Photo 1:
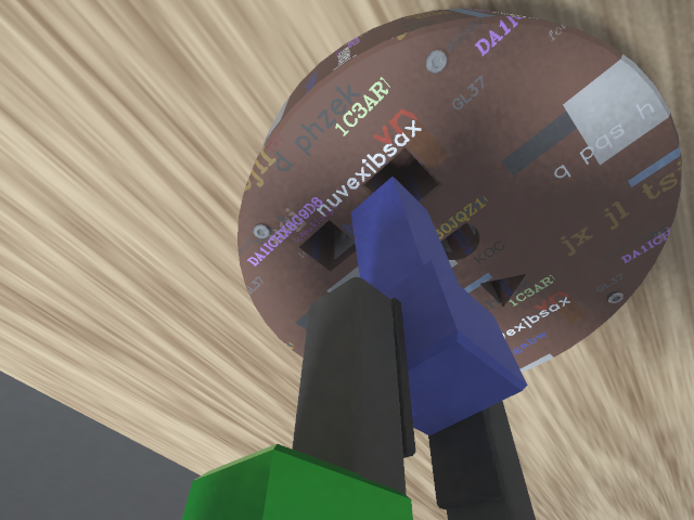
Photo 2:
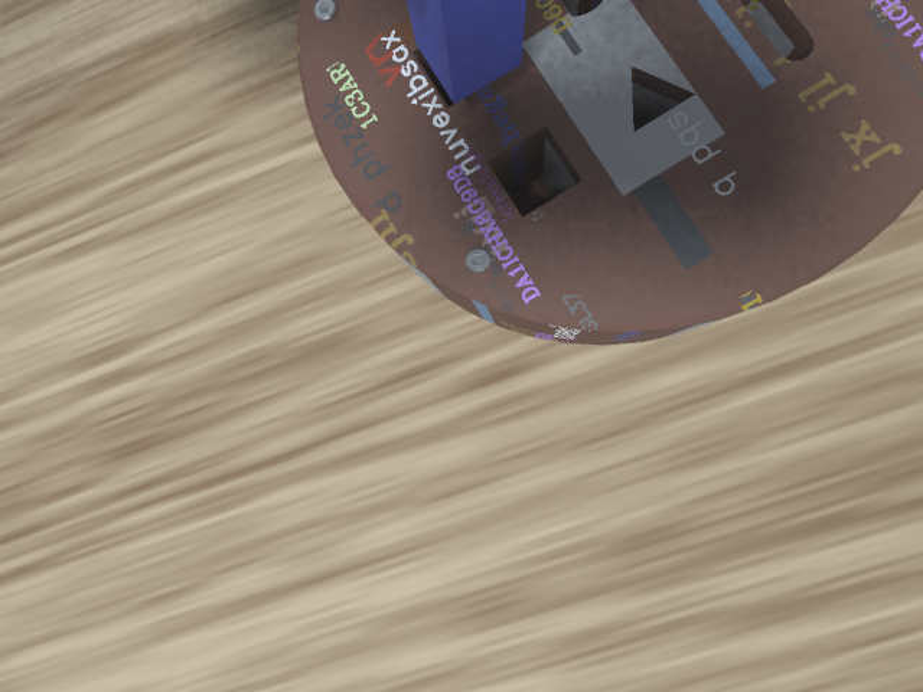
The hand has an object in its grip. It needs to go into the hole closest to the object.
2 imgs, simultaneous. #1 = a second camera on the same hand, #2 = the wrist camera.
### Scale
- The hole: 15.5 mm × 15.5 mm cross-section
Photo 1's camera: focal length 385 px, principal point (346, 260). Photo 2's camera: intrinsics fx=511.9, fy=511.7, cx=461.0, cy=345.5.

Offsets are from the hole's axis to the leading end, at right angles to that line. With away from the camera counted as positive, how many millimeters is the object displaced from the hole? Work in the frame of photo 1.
2 mm
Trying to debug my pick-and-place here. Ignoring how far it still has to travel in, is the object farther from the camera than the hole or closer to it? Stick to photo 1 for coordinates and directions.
Farther
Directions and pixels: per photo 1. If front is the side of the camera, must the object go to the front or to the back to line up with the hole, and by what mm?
To the front, 2 mm.
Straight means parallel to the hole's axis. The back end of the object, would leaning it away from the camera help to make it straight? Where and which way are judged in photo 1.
No
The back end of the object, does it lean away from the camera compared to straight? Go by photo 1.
Yes
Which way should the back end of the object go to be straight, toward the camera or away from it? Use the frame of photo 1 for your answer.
Toward the camera, by 4°.
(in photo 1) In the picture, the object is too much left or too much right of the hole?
Too much left
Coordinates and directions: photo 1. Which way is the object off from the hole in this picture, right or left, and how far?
Left, 5 mm
